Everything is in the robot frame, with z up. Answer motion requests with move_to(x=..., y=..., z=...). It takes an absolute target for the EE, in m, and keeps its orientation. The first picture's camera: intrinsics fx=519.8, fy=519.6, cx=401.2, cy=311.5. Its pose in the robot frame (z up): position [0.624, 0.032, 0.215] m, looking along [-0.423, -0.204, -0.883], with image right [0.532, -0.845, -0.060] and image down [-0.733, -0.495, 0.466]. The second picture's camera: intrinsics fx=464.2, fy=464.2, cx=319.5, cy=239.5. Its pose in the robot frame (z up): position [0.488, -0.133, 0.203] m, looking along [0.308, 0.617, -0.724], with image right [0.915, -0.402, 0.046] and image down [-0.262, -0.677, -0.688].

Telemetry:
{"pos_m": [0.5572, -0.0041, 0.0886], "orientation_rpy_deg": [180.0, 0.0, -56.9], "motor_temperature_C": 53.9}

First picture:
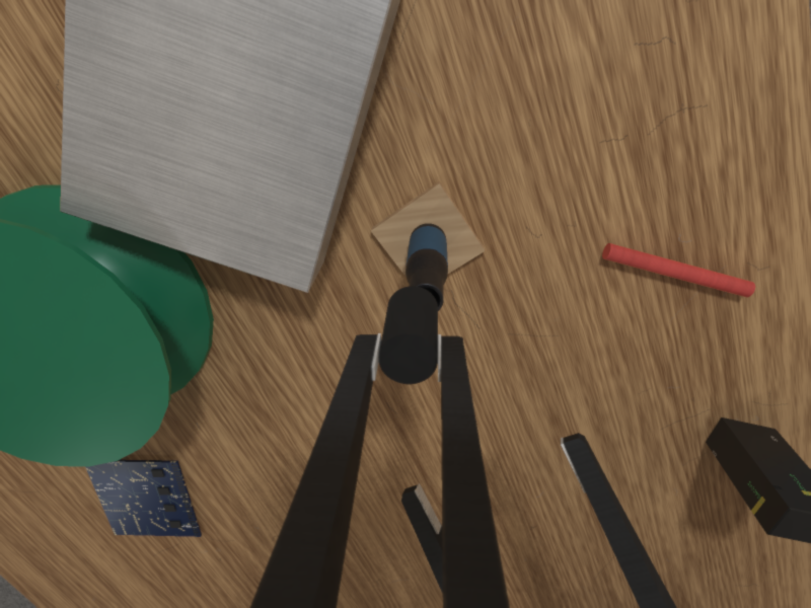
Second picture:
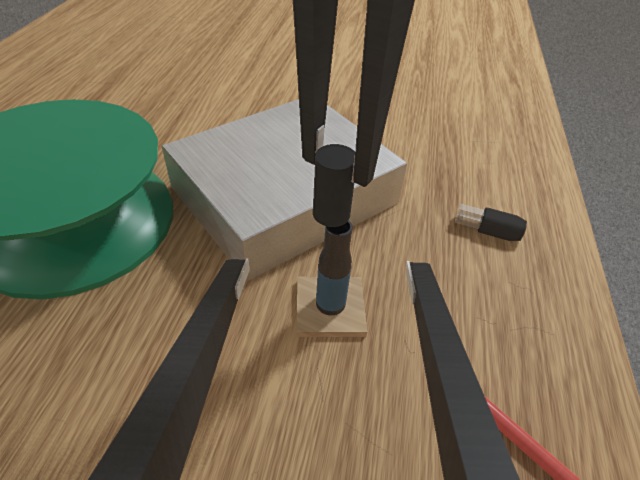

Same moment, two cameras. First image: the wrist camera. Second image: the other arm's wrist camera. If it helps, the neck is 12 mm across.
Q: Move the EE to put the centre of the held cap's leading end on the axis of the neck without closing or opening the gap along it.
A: move_to(x=0.5598, y=-0.0072, z=0.0886)

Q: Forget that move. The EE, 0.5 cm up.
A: move_to(x=0.5572, y=-0.0041, z=0.0936)
